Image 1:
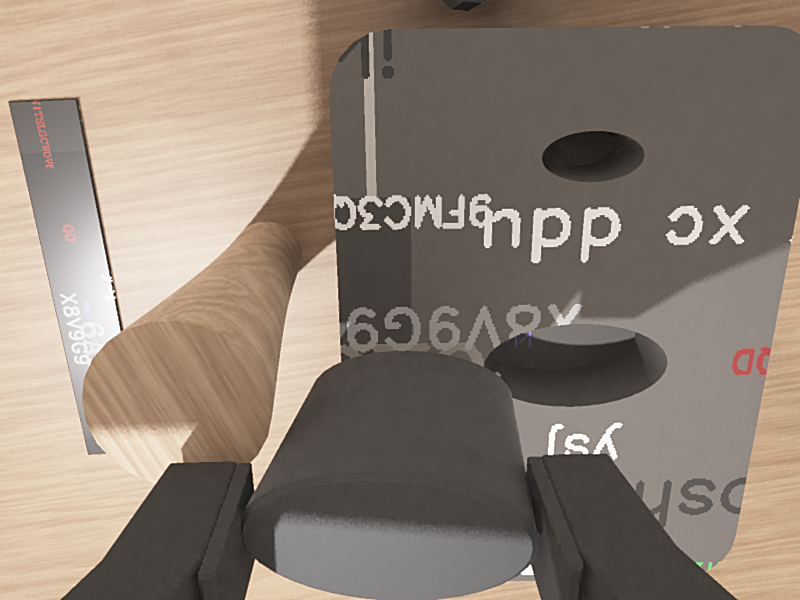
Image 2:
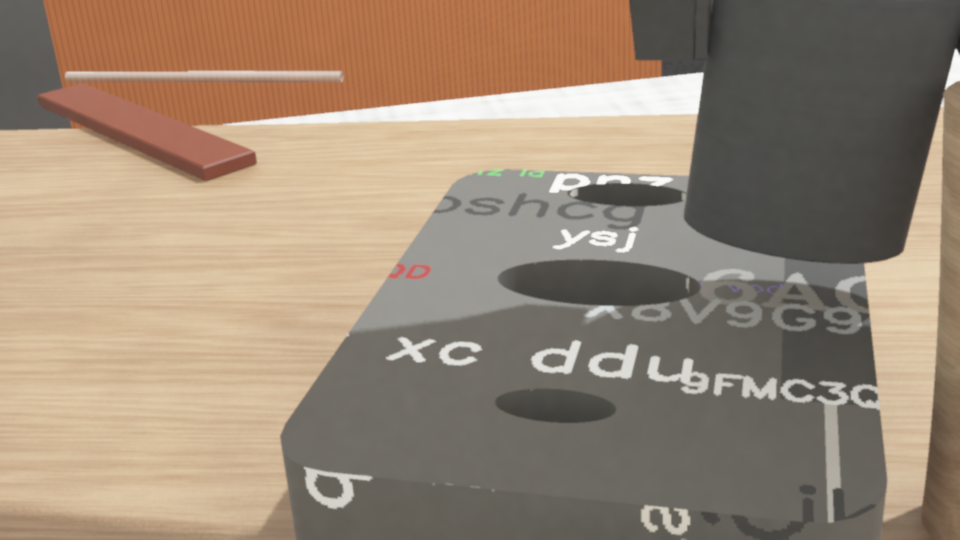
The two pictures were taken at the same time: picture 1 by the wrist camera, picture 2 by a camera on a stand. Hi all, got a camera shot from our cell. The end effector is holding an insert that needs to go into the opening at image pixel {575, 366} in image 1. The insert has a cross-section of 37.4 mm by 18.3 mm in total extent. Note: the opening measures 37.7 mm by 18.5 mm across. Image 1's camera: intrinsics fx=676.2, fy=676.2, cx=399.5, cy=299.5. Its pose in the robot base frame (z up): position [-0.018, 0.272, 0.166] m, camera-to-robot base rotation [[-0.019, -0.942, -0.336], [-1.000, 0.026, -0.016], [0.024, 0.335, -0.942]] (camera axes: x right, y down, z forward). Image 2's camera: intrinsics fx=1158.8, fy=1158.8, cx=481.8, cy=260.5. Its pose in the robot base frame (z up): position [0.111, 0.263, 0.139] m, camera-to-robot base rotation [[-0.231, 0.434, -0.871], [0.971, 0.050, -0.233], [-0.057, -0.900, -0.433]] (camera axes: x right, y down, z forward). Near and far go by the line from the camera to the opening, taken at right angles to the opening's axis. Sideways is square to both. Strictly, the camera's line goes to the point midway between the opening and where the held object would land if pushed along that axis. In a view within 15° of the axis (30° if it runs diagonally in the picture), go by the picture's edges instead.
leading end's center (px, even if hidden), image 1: [410, 395]
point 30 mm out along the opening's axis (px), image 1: [625, 445]
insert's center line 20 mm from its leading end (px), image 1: [401, 445]
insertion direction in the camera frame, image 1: [-0.02, -0.34, 0.94]
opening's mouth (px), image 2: [597, 281]
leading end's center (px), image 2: [791, 235]
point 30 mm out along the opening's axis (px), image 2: [594, 127]
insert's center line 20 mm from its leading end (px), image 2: [811, 129]
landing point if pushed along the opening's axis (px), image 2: [787, 293]
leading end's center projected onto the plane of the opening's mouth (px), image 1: [408, 369]

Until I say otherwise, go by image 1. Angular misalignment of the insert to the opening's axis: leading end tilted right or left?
right

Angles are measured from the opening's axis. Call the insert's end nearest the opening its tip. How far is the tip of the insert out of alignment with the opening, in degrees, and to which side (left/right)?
4 degrees, right

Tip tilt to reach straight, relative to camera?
6° toward the camera.

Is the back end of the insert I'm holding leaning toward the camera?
Yes.

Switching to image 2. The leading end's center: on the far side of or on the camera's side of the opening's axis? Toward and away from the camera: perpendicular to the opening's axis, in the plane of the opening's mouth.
camera's side

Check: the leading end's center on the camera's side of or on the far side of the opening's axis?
camera's side
